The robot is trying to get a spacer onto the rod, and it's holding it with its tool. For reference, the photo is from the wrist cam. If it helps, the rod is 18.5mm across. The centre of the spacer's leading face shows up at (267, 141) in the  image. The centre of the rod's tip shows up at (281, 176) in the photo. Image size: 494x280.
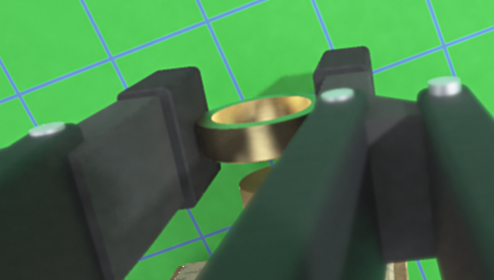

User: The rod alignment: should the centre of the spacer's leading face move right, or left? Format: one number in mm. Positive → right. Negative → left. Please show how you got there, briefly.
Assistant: Leading end at (267, 141), rod at (281, 176)
Gap along the axis ≈ 8.8 mm
Pushed straight on, it lands at (274, 179)
Its miss has a component of 6.8 px left
Scale that way ≈ 4.62 px/mm
Offset = 6.8 / 4.62 = 1.5 mm
Answer: 1.5
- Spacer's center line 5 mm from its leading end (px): (263, 119)
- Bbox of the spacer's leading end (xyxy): [203, 122, 330, 164]
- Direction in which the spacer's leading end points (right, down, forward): [0.12, 0.96, 0.27]
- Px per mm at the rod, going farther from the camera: 1.5
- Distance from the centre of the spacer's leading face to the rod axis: 1.8 mm
